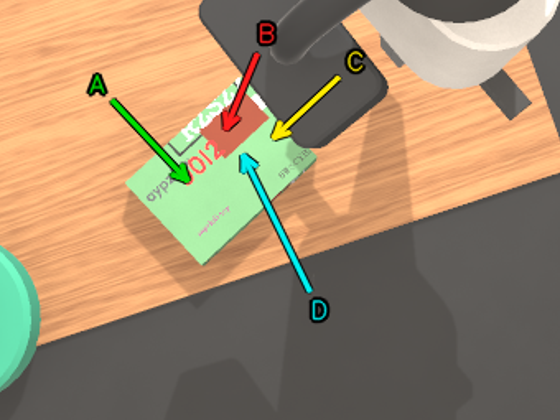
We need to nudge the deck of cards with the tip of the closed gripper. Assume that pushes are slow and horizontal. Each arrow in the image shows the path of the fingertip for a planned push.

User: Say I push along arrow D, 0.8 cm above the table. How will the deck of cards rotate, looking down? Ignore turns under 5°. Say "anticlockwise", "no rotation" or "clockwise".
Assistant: anticlockwise
